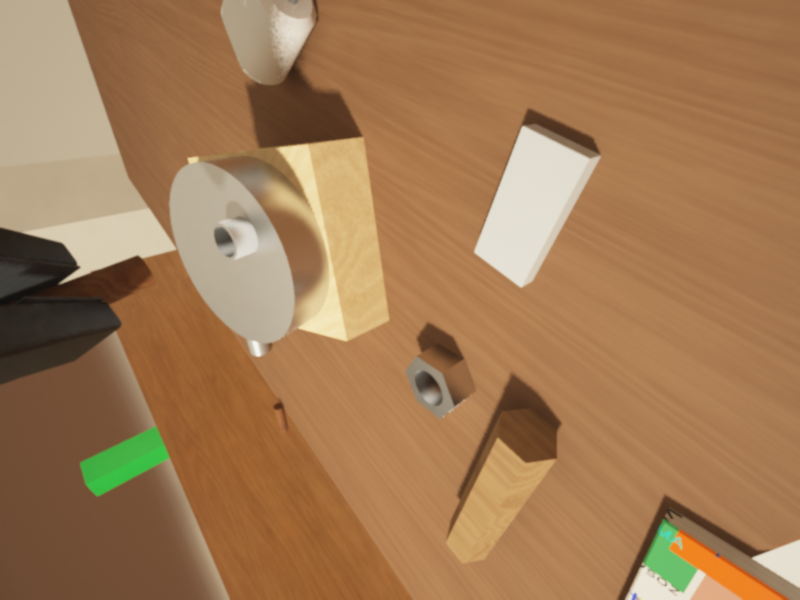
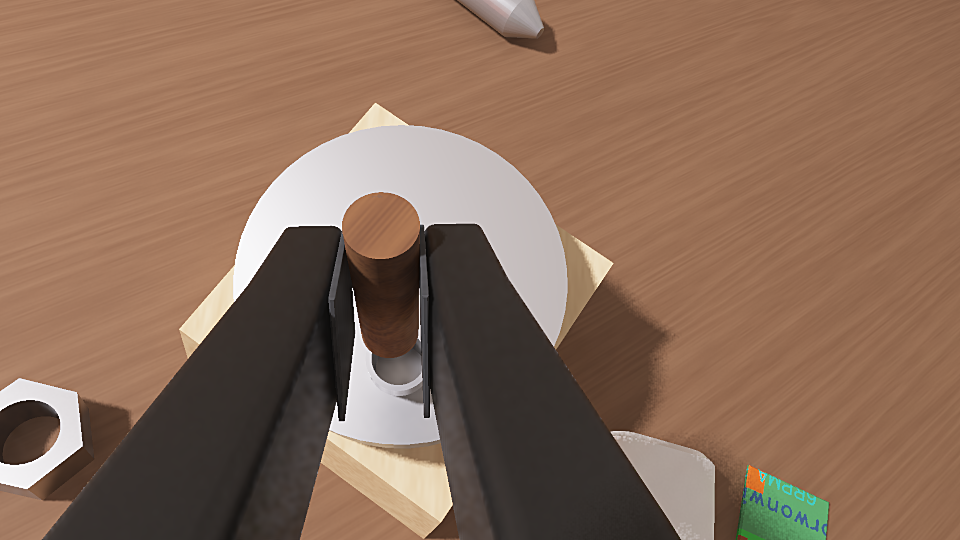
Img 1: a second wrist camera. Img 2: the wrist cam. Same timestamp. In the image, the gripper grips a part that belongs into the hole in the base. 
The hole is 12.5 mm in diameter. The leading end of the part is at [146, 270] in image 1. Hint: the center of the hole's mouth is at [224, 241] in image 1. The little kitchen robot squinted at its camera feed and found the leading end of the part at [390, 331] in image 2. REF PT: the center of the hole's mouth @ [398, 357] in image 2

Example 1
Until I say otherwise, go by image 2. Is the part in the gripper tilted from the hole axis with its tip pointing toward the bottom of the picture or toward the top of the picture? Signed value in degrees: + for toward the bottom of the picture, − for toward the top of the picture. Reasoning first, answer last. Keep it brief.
Tip at [390, 331]
30 mm back along its center line: [383, 256]
If it were straight, that would be at [382, 289]
The difference has a component of 33.7 px toward the top of the picture
At about 6.43 px/mm, that's 33.7 / 6.43 = 5.2 mm
Its rear end leans asin(5.2 / 30) = 10° that way, so its tip points toward the bottom of the picture
=> 10
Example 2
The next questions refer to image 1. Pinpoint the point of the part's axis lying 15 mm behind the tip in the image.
[94, 290]
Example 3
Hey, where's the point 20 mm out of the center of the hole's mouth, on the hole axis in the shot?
[172, 258]
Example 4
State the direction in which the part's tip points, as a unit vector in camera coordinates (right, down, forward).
[0.65, -0.47, 0.60]
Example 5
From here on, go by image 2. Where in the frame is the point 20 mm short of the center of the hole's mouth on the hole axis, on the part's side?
[396, 341]
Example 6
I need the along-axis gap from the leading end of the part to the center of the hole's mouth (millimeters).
29.3 mm
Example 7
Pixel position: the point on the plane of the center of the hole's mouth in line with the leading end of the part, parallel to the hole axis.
[394, 357]
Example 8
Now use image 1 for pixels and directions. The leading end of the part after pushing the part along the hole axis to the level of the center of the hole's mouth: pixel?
[225, 243]
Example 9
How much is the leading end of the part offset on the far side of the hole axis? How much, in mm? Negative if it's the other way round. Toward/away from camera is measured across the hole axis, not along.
-0.3
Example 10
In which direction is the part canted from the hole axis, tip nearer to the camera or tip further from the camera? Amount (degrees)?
nearer, 9°
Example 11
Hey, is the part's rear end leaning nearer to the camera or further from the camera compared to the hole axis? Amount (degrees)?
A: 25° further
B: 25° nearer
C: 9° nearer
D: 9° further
D
